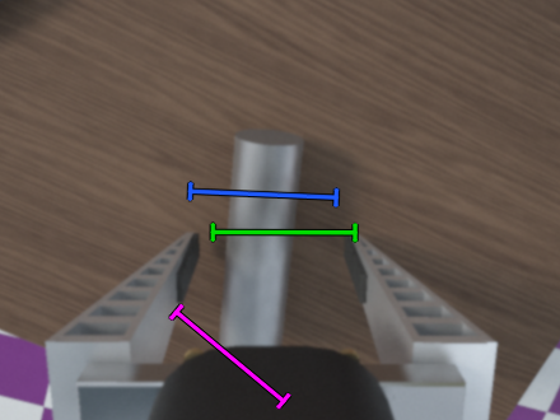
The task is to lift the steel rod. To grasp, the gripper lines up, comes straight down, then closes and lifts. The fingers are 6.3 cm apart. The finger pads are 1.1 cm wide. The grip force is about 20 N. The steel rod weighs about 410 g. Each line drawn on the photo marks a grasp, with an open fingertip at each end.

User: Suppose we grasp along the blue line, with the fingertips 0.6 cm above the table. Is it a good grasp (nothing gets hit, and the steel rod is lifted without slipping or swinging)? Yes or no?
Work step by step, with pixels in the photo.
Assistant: Open fingertips: [190, 191] and [336, 197]
Way in: clear.
The fingers overlap it by 2.1 cm from their tips.
Width at the pads: 2.7 cm
Once gripped, the pads press on it head-on.
Weight: about 410 g
Center of mass: [259, 241], 1.8 cm horizontally from the middle of where it's gripped
The pads can hold that.
Answer: Yes
